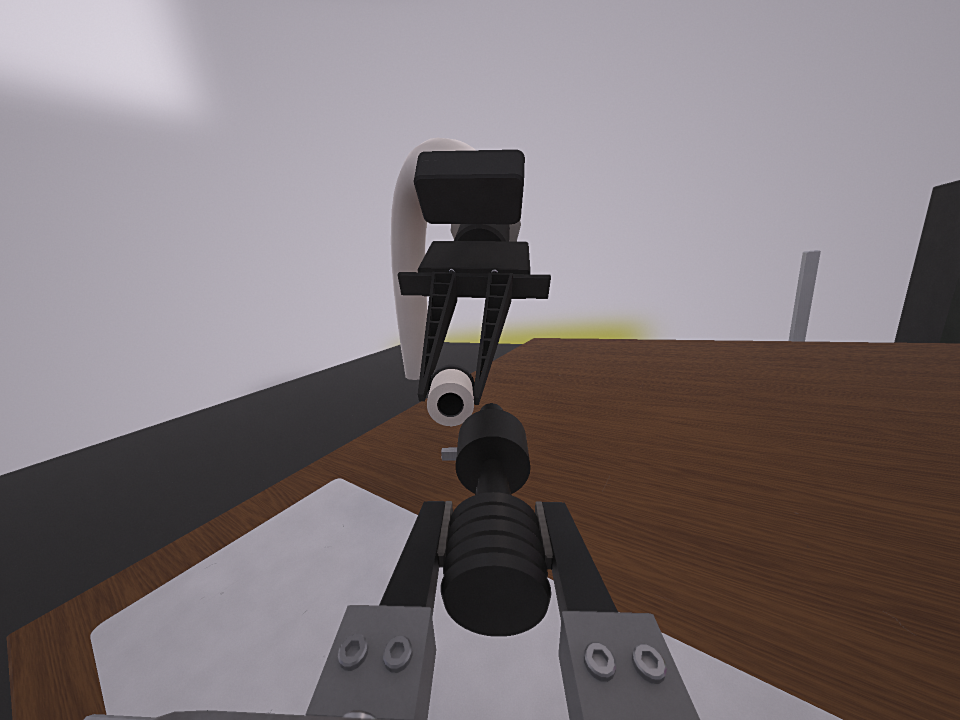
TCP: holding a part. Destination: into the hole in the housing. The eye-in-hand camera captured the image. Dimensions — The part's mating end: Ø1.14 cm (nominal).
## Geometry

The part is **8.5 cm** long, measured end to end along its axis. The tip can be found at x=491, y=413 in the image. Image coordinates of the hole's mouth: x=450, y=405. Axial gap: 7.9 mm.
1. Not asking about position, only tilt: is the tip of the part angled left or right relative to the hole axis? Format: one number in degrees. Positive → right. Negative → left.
4.9

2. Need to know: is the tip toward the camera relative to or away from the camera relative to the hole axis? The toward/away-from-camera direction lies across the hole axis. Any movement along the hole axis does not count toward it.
Away

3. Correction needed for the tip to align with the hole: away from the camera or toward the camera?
Toward

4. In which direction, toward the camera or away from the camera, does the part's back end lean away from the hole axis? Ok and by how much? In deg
Away, 3.3 deg

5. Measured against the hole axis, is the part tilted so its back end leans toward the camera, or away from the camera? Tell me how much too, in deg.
Away, 3.3 deg
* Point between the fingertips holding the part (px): x=493, y=506
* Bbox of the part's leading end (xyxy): [479, 403, 503, 423]
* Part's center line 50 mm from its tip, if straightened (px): x=506, y=482
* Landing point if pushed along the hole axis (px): x=490, y=406
